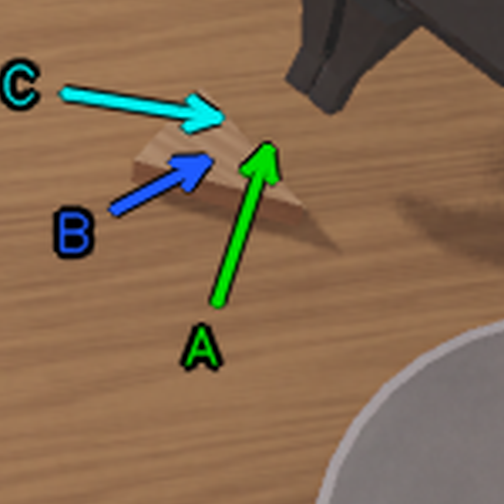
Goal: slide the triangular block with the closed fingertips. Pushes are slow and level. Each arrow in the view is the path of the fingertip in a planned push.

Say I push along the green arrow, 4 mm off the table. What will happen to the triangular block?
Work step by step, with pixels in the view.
The push goes from [217, 302] to [267, 149].
In the view, it goes mostly up.
The center of mass is at [210, 160].
The push's line passes right of the center of mass.
Pushing up, right of the center of mass, turns it counterclockwise.
Answer: It slides, and turns counterclockwise by about 65° (seen from above).
